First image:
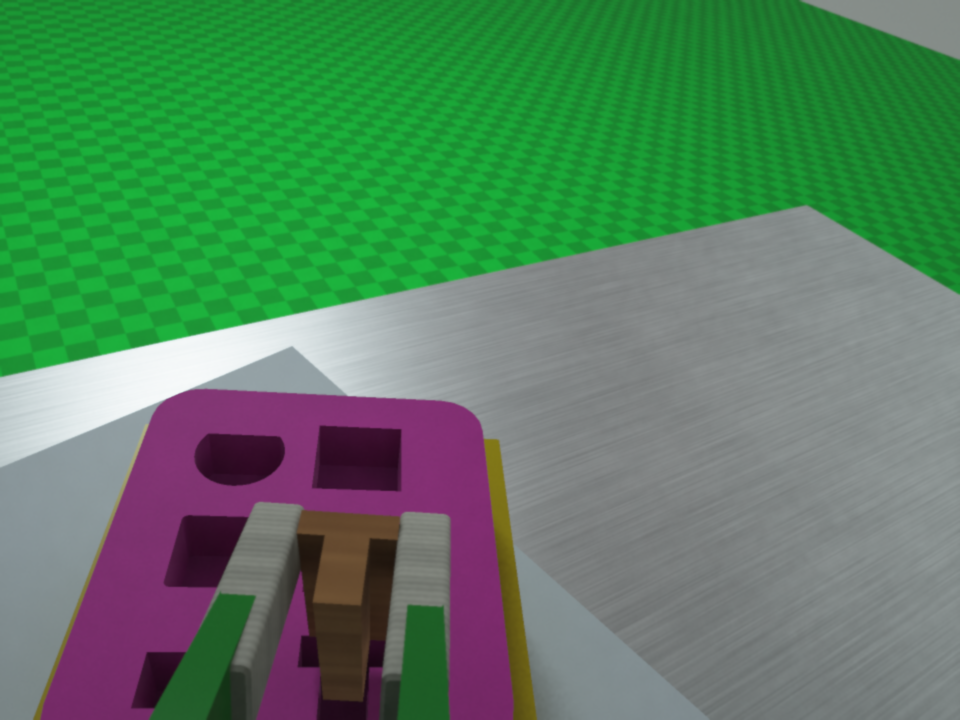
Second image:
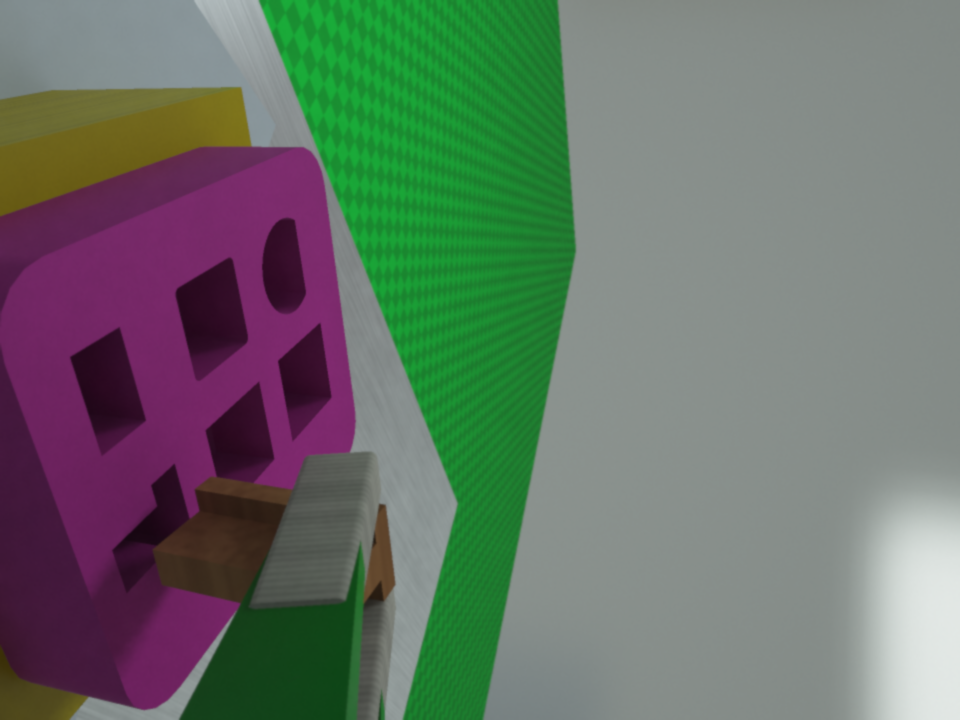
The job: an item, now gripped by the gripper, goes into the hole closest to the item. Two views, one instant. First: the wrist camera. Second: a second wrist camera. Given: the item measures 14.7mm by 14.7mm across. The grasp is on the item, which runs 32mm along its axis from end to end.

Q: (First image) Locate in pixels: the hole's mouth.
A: (344, 679)

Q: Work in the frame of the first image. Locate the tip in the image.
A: (348, 656)

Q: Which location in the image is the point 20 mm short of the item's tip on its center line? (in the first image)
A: (346, 598)

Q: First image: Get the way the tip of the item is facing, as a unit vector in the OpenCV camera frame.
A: [-0.09, 0.72, 0.69]

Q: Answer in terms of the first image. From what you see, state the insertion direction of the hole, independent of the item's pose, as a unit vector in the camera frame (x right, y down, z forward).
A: [-0.13, 0.77, 0.63]

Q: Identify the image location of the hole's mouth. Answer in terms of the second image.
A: (154, 536)

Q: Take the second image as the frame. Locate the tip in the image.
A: (189, 539)

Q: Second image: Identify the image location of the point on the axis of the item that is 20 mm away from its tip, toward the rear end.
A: (297, 561)

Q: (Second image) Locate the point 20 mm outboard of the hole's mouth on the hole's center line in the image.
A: (266, 555)

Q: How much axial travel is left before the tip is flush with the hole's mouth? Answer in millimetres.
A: 5.7 mm

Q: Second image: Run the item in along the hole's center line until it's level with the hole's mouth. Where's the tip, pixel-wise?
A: (159, 534)

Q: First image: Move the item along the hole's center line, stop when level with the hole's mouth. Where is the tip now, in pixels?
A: (347, 673)

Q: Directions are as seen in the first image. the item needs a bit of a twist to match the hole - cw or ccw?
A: ccw

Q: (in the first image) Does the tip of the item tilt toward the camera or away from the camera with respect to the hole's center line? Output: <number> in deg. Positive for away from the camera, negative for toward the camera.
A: 4

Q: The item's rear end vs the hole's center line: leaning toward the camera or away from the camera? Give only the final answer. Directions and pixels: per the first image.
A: Toward

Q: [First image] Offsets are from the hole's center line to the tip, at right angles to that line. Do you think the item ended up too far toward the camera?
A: No

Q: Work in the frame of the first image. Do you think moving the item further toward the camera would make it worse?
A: No

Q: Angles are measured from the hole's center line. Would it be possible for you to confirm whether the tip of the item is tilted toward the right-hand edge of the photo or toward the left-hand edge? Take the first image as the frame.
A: It is tilted toward the right-hand edge.

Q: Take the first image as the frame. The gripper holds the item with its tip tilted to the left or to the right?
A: The tip is tilted to the right.

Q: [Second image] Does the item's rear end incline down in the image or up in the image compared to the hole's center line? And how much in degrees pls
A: 1° down
